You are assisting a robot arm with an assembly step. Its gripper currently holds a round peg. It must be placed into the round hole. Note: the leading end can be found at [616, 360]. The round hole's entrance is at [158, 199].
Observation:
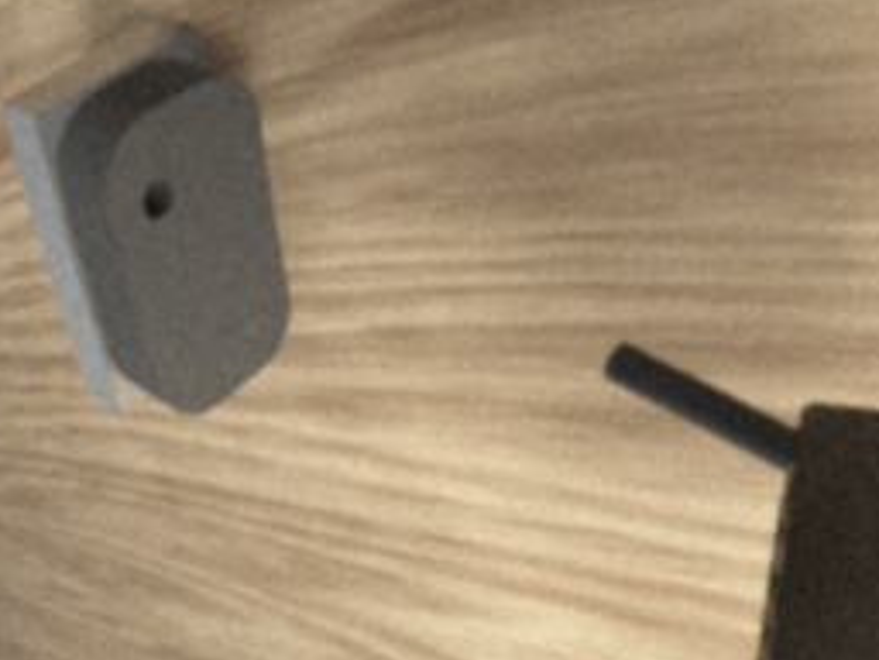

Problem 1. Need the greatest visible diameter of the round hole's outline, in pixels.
42
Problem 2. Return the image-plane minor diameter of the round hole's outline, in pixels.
29
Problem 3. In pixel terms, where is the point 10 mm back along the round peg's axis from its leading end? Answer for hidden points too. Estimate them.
[701, 404]
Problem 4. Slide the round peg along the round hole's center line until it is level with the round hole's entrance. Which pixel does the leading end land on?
[125, 143]
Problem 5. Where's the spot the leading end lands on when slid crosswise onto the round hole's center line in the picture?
[633, 425]
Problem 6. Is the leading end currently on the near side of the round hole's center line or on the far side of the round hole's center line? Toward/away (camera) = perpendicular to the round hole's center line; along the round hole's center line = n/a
near side
